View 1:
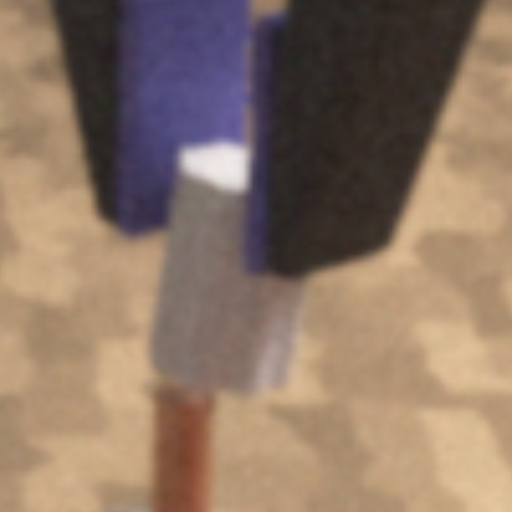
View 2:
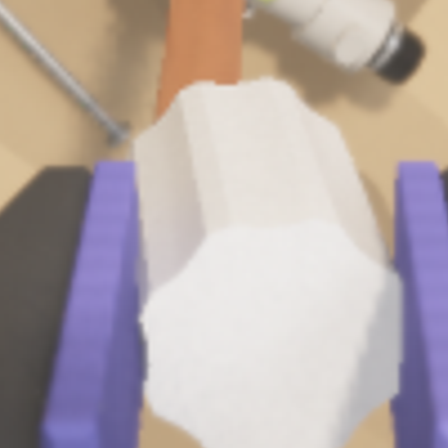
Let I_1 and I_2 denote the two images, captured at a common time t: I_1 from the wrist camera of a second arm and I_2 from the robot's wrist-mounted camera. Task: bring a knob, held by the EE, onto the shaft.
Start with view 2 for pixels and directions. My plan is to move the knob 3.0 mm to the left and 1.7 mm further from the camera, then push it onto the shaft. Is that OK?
Not yet. Tilt the knob's rear end 7 deg to the left and 4 deg further from the camera, pivoting on its leading end. Then make that move, and push it straight on.
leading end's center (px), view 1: (217, 367)
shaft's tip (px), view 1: (184, 385)
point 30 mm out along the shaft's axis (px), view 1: (193, 92)
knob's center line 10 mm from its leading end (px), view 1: (234, 274)
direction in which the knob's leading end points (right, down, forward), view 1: [-0.17, 0.91, 0.39]
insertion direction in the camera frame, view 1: [-0.03, 0.93, 0.36]
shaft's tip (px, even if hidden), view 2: (191, 184)
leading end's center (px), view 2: (236, 180)
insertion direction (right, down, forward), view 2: [0.00, -0.32, 0.95]
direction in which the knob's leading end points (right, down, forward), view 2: [-0.12, -0.25, 0.96]
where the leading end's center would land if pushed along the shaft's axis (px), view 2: (236, 163)
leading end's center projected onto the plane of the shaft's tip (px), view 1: (216, 390)
